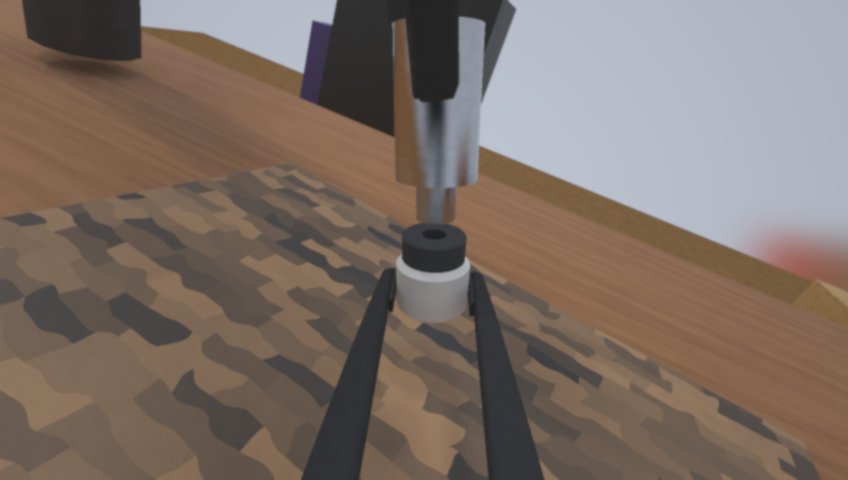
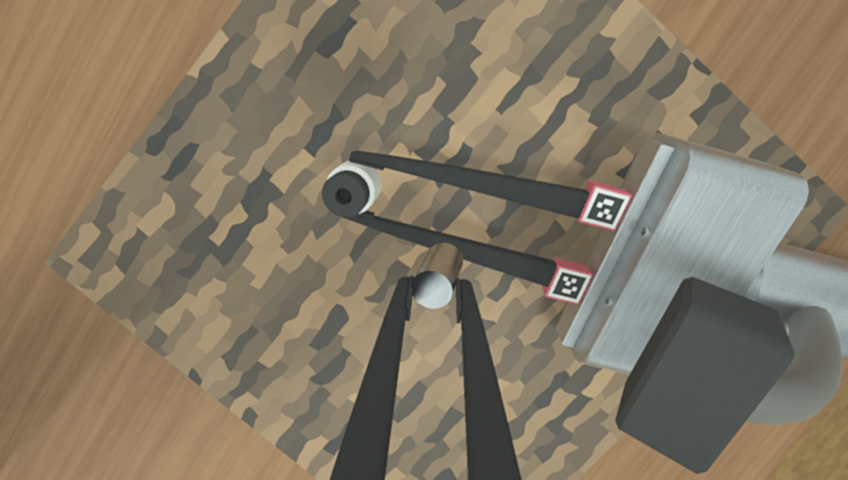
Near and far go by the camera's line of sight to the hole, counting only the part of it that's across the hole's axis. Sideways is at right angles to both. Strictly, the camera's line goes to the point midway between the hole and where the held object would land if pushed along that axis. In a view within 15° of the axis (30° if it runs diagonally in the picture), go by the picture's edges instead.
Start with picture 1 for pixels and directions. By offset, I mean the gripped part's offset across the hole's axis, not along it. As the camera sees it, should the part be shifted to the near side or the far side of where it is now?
the far side
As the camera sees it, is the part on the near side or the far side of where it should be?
the near side
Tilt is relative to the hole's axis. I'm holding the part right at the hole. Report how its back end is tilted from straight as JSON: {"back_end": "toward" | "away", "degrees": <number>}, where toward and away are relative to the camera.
{"back_end": "away", "degrees": 6.2}
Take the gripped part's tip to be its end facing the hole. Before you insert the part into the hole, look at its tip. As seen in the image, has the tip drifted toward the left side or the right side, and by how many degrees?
The right side, 1.5 degrees
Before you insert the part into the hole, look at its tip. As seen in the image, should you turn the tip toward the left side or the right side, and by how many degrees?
The left side, 1.5 degrees
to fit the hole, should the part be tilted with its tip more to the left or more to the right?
left
